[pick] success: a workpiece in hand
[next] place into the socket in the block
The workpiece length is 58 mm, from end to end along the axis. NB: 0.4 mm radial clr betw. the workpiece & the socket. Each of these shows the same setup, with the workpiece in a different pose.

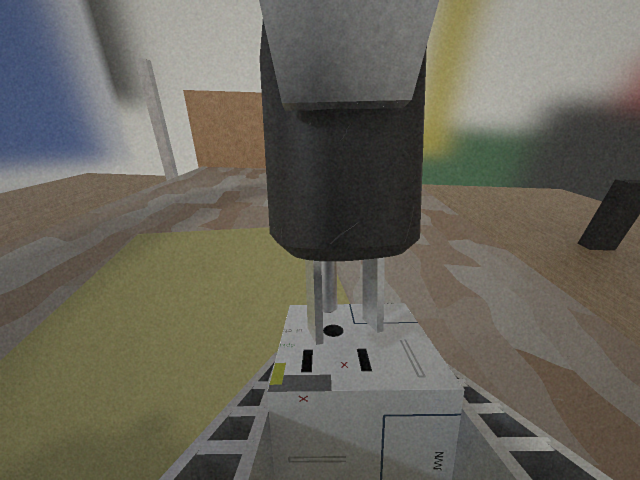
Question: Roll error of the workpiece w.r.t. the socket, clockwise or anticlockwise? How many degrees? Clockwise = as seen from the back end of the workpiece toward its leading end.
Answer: anticlockwise, 17.3°
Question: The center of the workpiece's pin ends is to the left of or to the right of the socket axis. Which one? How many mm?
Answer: 0 mm
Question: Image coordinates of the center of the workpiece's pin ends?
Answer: (336, 320)
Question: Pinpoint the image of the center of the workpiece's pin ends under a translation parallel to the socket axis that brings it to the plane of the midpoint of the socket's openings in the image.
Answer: (336, 352)

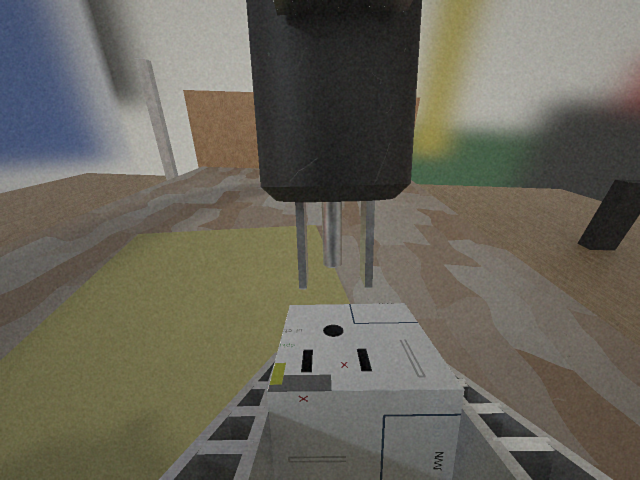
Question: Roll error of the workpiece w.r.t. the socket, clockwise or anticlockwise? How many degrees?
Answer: 0.0°
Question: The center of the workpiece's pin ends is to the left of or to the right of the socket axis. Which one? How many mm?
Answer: 0 mm
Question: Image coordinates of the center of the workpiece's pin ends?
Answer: (333, 274)
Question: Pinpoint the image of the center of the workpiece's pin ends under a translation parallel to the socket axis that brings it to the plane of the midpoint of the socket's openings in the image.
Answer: (334, 344)

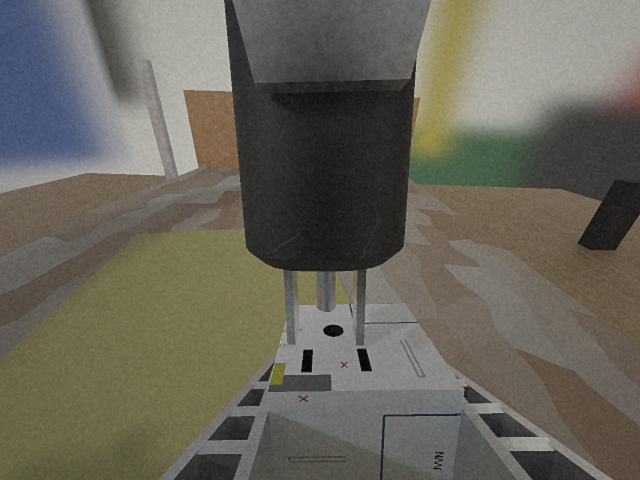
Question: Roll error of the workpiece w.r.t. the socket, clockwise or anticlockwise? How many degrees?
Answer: clockwise, 1.4°
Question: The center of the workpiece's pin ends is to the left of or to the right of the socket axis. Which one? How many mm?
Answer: left, 2 mm
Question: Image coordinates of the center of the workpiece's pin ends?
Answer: (325, 321)
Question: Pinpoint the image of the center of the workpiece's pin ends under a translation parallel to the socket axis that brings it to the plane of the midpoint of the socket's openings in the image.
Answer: (326, 357)

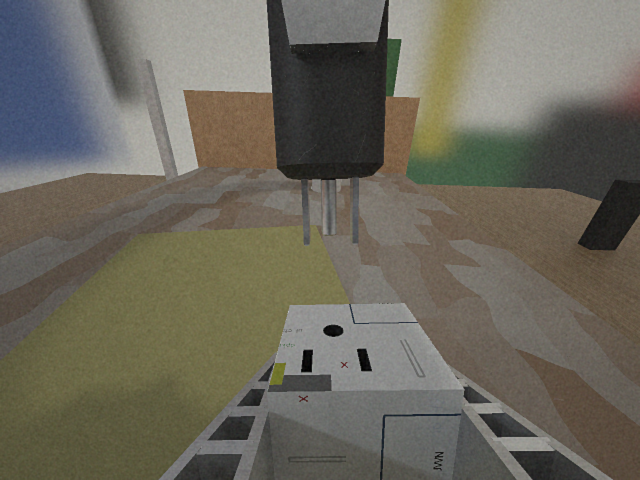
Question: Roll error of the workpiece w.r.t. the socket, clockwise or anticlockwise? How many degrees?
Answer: 0.0°
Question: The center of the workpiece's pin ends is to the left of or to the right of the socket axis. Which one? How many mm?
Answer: left, 1 mm
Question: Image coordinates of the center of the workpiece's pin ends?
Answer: (329, 238)
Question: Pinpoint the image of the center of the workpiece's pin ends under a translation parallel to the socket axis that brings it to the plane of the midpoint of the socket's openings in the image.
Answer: (330, 308)

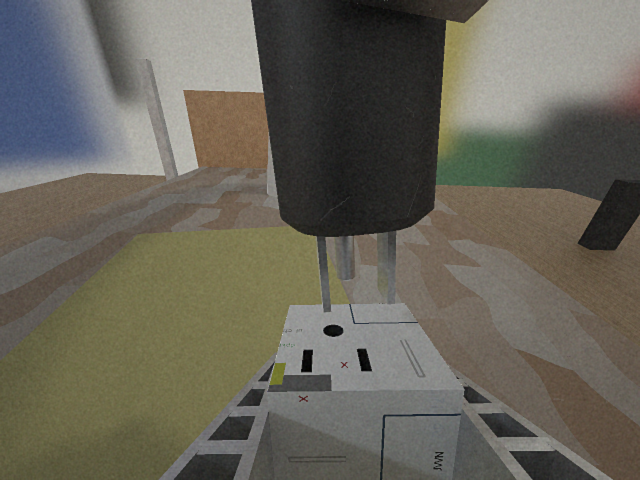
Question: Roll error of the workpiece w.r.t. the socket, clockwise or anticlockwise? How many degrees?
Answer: anticlockwise, 5.1°
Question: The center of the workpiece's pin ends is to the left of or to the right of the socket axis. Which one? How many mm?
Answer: right, 4 mm
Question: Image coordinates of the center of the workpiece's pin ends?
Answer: (350, 288)
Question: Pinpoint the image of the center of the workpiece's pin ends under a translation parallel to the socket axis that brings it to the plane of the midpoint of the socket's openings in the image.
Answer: (350, 345)

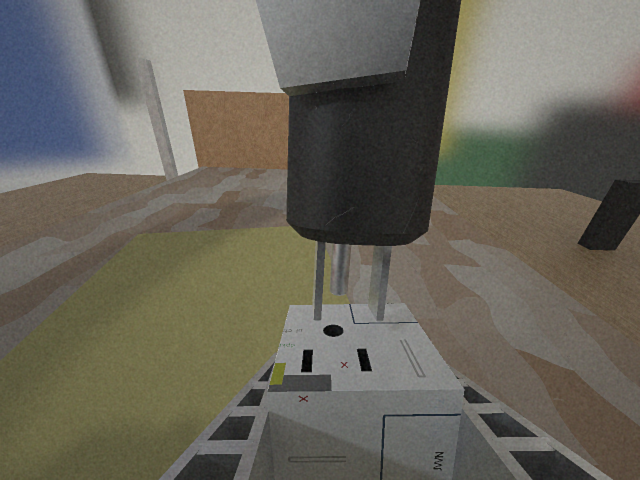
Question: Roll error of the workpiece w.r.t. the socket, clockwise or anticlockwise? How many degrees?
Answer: anticlockwise, 4.6°
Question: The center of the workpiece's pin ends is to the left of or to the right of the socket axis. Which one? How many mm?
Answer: right, 2 mm
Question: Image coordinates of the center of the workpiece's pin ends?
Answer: (342, 303)
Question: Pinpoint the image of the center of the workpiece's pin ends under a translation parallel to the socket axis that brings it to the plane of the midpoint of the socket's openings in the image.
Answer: (342, 344)

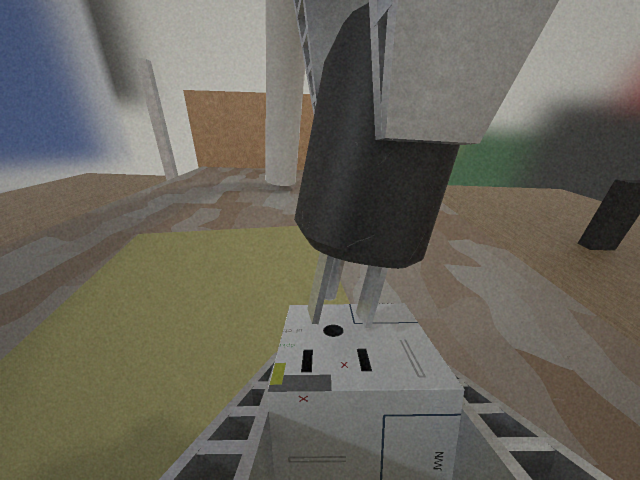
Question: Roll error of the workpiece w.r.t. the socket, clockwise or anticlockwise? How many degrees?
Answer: anticlockwise, 12.6°
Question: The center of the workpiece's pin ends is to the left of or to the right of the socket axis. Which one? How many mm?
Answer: 0 mm
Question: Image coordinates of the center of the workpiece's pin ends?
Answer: (332, 308)
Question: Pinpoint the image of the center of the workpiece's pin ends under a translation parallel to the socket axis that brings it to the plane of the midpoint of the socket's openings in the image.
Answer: (332, 333)

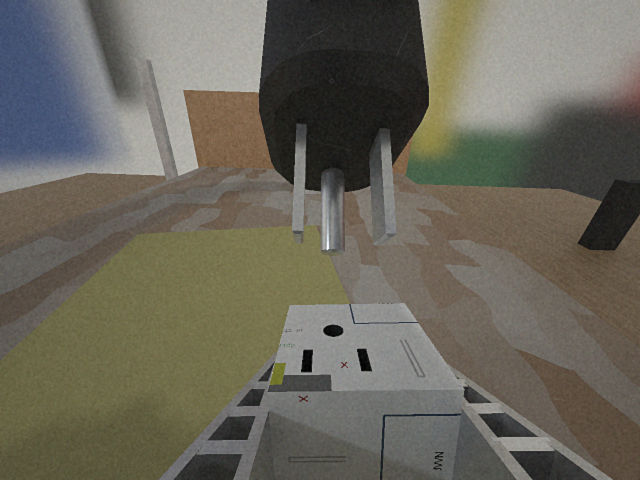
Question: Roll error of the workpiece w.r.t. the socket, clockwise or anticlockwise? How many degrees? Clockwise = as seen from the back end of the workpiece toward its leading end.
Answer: anticlockwise, 4.2°
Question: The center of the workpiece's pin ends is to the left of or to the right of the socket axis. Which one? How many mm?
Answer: right, 1 mm
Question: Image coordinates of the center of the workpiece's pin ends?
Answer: (336, 247)
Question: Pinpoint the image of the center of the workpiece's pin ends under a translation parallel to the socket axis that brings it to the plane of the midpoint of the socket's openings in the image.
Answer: (337, 386)
